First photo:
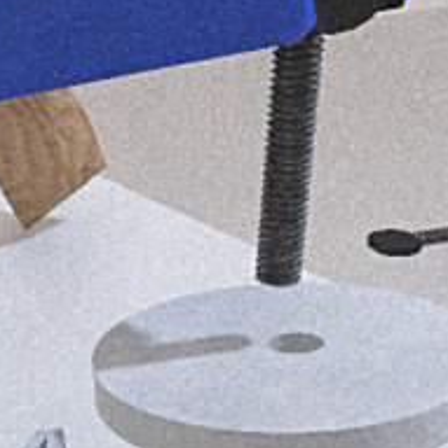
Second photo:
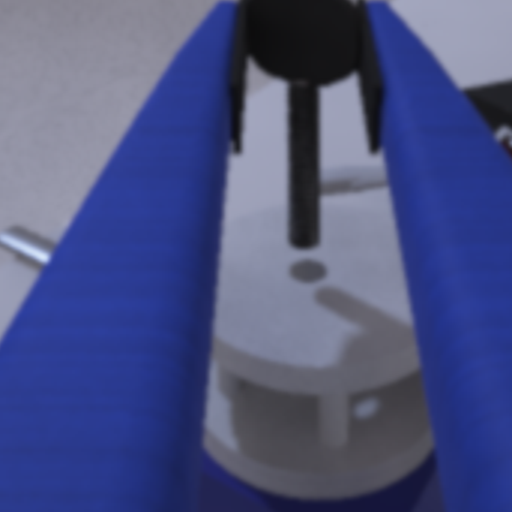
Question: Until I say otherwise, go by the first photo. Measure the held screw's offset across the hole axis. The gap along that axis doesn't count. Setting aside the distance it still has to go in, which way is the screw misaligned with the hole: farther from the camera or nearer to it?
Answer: Farther
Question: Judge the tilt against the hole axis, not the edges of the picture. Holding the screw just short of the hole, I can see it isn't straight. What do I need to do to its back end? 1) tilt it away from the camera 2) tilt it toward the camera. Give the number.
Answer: 1
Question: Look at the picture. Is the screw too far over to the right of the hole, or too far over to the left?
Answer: left
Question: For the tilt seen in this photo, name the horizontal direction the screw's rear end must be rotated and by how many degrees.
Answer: Left, 5°
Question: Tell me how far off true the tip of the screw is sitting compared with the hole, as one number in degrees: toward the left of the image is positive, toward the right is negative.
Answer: 5°
